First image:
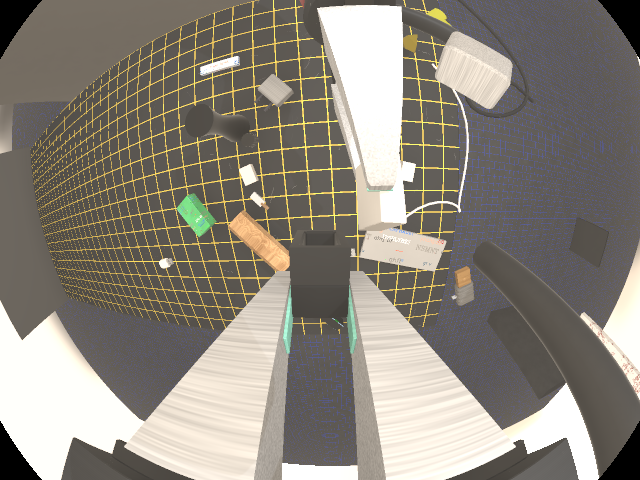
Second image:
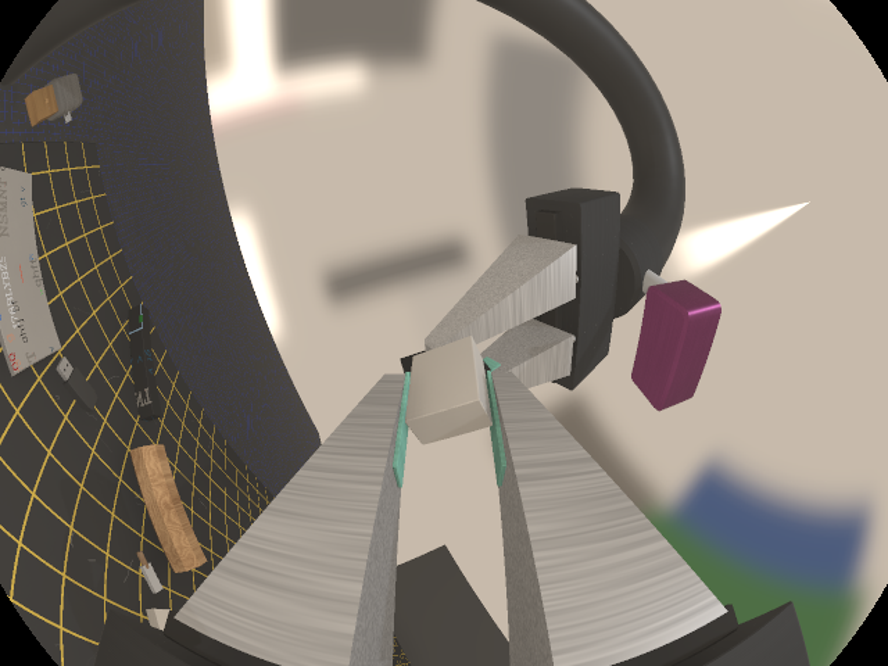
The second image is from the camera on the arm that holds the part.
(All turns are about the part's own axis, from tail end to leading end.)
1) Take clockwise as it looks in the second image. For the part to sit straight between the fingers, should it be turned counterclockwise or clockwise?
clockwise
